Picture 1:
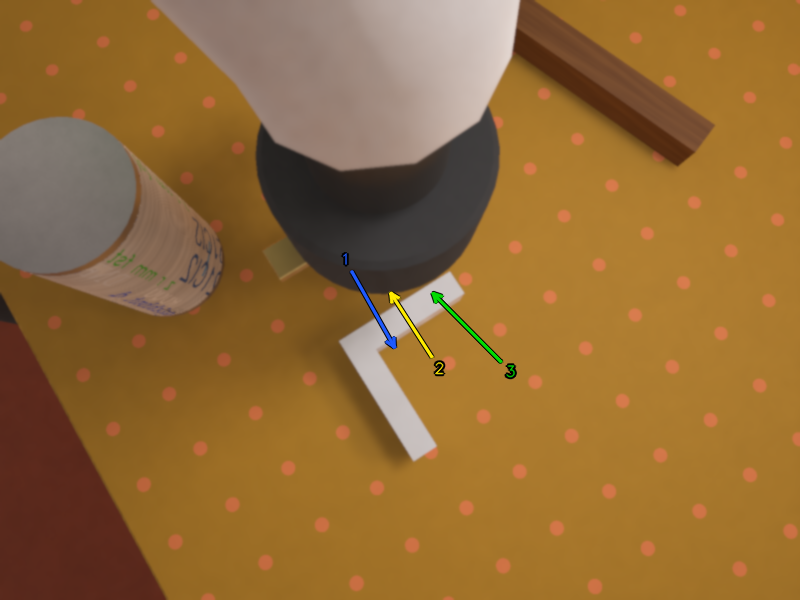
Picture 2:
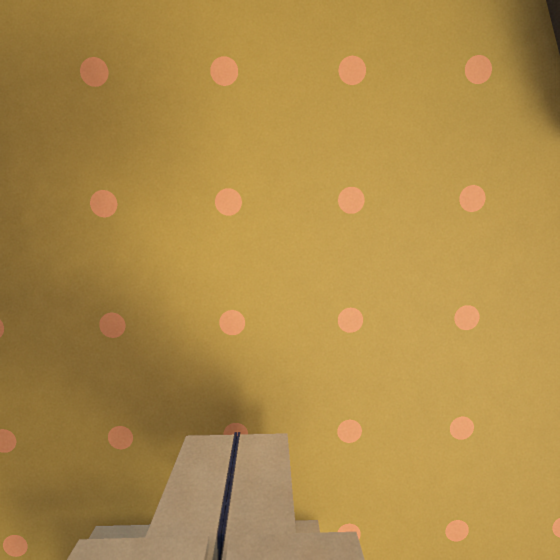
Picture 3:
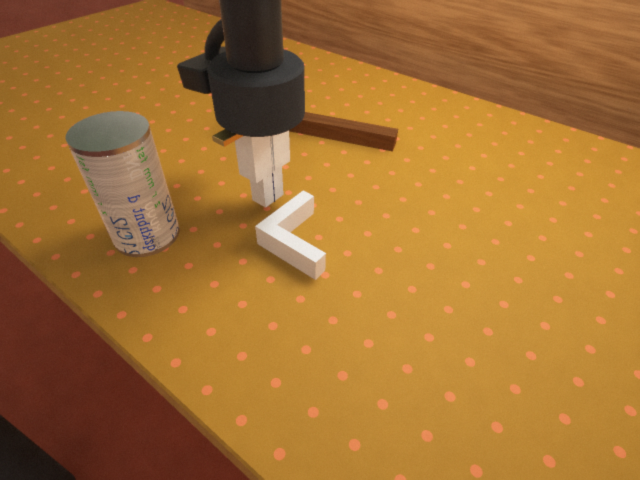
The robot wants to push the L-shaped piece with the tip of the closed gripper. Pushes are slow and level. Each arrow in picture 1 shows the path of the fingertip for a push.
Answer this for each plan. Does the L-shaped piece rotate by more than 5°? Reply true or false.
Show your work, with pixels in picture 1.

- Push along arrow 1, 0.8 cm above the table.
Center of mass: [398, 357]
Path: [351, 271] to [394, 346]
Looking along the push, its line passes 0.1 cm left of the center of mass.
That leaves almost no lever to turn it.
Answer: false
